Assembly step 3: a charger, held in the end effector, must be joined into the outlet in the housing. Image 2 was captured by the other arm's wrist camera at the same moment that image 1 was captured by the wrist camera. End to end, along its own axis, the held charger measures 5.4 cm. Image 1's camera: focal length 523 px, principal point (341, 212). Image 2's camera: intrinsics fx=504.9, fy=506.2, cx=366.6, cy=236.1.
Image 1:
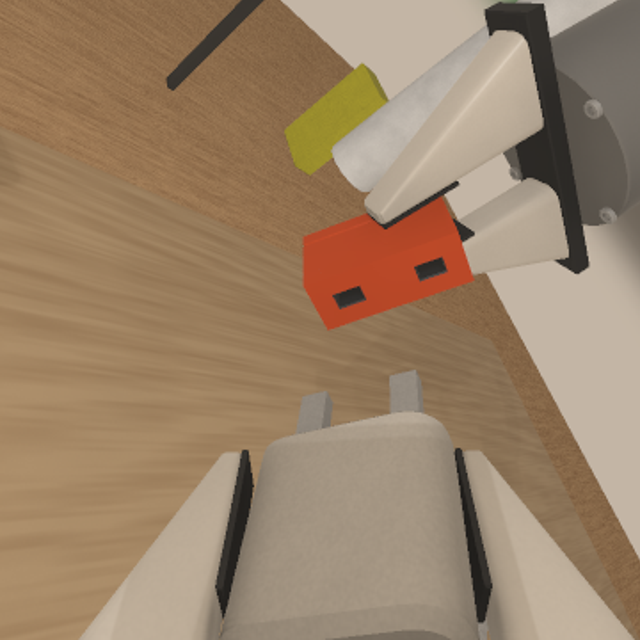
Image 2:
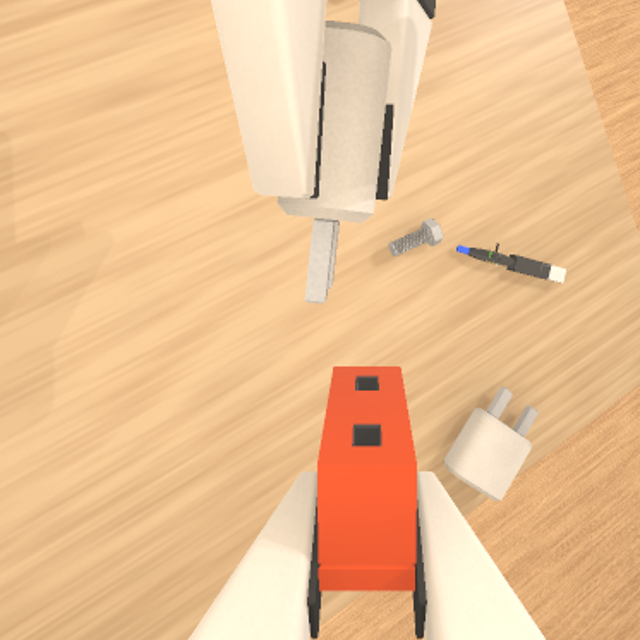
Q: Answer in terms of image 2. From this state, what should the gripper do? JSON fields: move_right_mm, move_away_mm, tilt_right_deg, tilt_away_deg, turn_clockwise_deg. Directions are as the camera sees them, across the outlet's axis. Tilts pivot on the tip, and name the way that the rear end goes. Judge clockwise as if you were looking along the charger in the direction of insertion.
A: {"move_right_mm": 9.8, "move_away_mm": -14.3, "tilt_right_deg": -7, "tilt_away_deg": -6, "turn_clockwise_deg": 0}

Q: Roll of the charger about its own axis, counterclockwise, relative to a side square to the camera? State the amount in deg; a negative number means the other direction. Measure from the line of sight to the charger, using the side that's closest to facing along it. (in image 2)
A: -4

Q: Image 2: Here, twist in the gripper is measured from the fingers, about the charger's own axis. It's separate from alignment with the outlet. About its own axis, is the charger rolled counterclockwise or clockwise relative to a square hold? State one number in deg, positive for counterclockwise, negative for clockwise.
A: 21
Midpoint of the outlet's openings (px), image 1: (389, 283)
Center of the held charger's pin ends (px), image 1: (360, 387)
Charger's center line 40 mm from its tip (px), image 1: (350, 567)
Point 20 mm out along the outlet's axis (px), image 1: (402, 340)
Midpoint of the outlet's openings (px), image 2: (367, 406)
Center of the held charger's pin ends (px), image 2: (320, 293)
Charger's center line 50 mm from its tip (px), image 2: (344, 69)
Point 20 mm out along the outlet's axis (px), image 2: (367, 310)
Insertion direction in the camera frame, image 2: [0.00, 0.99, 0.14]
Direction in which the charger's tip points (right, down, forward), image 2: [-0.11, 0.99, 0.03]
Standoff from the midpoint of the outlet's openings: 19.9 mm
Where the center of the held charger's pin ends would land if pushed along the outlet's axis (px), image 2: (321, 377)
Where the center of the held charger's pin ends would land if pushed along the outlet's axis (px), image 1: (353, 328)

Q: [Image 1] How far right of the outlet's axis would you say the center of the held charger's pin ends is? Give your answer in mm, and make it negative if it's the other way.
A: -11.3

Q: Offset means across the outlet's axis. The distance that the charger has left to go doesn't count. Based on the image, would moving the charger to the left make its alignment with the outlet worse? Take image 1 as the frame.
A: Yes
